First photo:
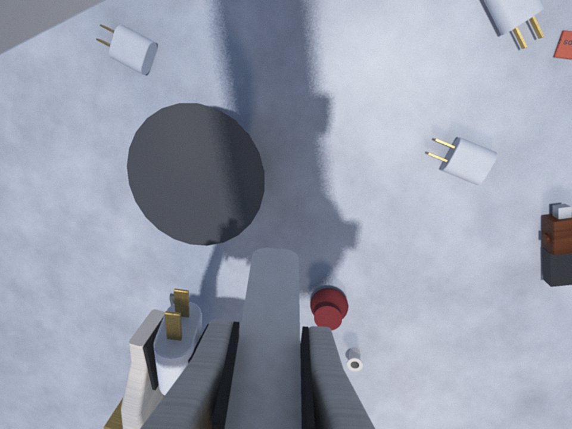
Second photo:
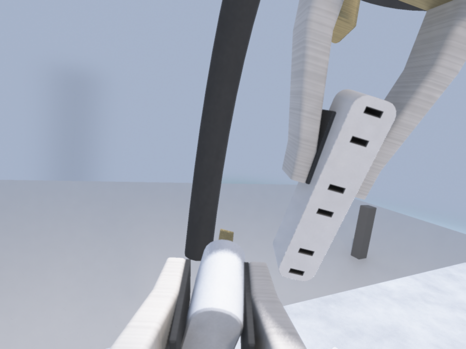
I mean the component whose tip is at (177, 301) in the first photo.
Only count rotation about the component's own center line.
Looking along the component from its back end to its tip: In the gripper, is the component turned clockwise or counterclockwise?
Clockwise

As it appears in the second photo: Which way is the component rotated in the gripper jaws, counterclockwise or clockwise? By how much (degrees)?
12° clockwise

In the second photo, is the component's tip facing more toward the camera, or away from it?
Away

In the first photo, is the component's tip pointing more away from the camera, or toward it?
Toward

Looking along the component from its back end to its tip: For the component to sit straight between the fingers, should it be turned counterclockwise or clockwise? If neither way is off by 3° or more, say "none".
Counterclockwise

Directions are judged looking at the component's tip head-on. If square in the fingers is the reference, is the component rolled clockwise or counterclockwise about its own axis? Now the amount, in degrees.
12° counterclockwise
